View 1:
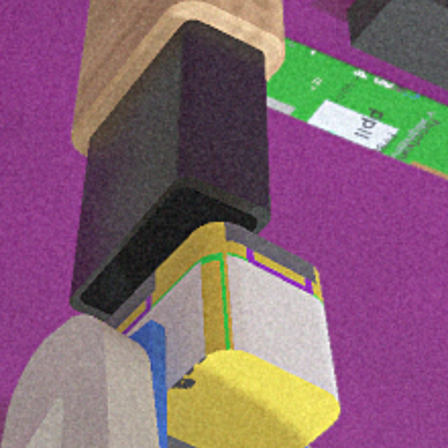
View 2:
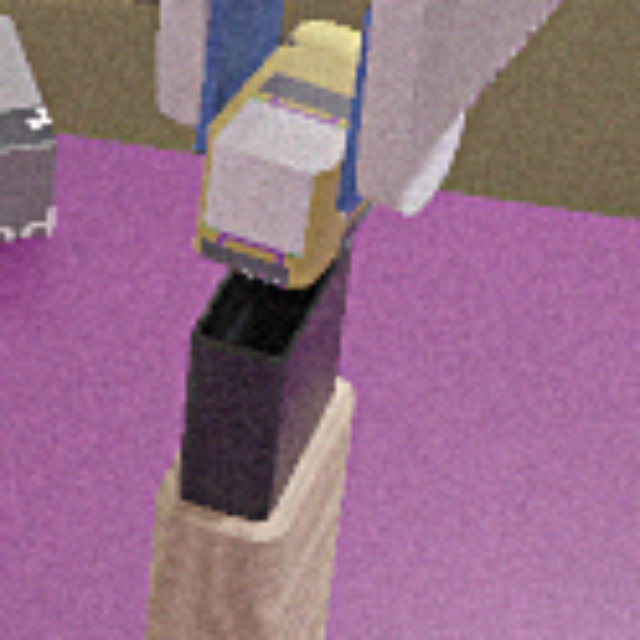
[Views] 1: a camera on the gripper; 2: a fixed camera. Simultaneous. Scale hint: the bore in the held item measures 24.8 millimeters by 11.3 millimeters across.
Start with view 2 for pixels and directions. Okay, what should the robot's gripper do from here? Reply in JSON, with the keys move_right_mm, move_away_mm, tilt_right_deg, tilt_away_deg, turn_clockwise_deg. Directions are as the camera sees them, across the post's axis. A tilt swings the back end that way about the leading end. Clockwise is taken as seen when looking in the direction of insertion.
{"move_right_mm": -1.7, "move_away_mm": -2.0, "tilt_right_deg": -2, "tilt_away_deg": -6, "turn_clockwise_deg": -5}

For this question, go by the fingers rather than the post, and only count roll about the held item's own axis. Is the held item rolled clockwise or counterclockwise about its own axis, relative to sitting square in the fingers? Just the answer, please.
counterclockwise

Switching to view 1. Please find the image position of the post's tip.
[166, 261]

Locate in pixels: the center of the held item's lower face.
[185, 326]

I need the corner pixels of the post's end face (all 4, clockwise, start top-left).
[182, 172], [277, 214], [152, 341], [63, 305]

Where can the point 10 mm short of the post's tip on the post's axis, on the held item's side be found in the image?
[161, 348]

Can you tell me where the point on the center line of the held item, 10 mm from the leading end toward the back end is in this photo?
[188, 418]

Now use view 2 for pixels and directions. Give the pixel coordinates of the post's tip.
[273, 284]

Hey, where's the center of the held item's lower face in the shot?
[297, 210]

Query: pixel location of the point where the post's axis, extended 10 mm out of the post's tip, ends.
[281, 211]

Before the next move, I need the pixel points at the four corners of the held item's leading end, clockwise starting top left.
[290, 129], [406, 168], [305, 295], [184, 253]

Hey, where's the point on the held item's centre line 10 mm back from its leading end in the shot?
[309, 129]

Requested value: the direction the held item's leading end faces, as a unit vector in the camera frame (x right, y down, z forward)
[-0.06, 0.74, 0.67]

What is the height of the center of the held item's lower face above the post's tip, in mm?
8.7 mm

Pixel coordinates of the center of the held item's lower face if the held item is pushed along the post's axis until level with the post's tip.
[290, 273]

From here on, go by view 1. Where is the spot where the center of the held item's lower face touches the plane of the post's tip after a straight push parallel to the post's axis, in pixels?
[187, 252]

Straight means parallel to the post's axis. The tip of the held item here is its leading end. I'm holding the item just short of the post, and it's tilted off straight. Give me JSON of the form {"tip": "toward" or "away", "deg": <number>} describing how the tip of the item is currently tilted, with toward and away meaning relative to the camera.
{"tip": "away", "deg": 5}

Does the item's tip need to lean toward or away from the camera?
It needs to lean toward the camera.
